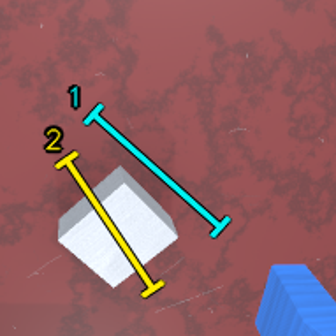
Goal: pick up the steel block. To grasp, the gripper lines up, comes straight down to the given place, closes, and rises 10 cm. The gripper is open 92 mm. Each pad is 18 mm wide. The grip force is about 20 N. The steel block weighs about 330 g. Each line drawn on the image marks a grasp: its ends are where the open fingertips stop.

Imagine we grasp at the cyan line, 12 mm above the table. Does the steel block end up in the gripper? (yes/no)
no
